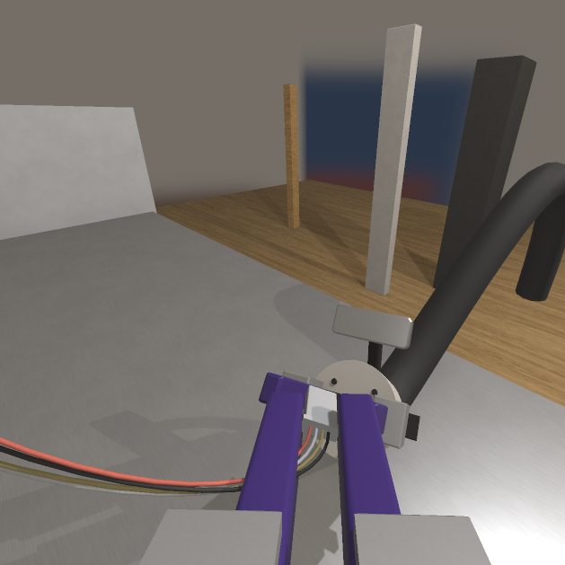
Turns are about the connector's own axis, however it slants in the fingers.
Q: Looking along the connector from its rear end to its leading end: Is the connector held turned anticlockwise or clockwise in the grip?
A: Clockwise

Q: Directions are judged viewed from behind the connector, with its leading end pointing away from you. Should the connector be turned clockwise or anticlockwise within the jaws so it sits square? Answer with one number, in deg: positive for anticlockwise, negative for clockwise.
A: 18

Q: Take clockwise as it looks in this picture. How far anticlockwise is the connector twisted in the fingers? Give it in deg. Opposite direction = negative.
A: -18

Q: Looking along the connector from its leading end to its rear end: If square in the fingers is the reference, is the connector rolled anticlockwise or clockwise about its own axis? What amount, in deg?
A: Anticlockwise, 18°
